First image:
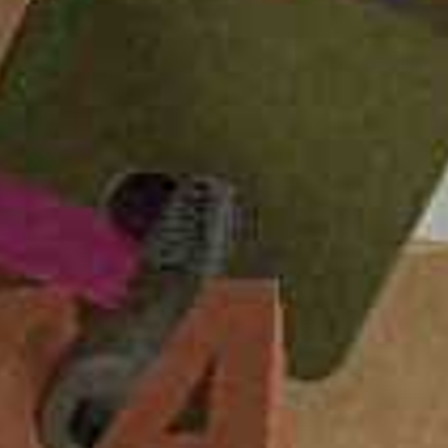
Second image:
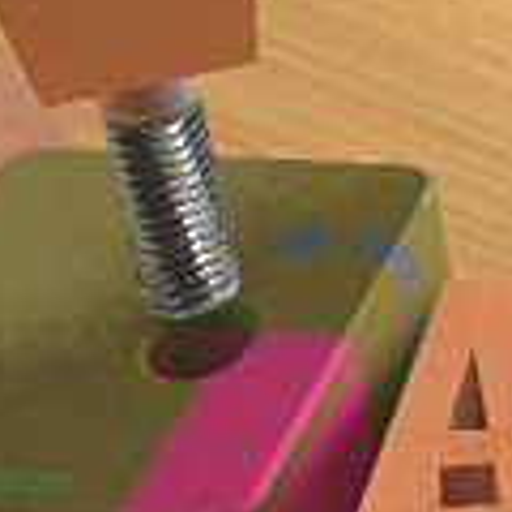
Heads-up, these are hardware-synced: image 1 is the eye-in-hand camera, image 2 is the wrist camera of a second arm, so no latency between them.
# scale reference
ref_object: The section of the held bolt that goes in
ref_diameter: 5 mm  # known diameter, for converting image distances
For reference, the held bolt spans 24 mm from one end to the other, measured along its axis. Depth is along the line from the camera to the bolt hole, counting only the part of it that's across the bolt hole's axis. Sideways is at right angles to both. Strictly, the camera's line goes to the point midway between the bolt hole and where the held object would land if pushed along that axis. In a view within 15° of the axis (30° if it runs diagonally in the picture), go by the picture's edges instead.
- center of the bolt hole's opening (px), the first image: (148, 210)
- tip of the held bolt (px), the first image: (207, 209)
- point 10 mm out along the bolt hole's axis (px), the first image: (100, 287)
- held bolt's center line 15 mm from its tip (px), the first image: (150, 332)
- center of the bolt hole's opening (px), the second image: (198, 340)
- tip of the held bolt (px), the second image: (192, 292)
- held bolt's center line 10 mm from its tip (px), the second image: (155, 127)
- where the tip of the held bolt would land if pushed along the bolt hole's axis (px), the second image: (193, 296)
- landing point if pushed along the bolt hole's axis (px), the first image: (208, 207)

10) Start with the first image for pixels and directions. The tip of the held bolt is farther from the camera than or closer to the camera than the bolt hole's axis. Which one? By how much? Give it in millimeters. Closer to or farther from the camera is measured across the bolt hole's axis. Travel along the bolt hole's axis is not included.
2.1 mm closer

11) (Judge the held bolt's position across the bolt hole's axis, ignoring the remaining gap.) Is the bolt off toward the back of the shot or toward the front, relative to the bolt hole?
Toward the front

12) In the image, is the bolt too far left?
No

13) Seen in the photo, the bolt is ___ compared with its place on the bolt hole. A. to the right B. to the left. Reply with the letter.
A

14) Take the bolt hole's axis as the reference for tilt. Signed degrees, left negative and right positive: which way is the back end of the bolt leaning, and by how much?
+2°

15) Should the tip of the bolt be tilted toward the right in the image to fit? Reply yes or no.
yes
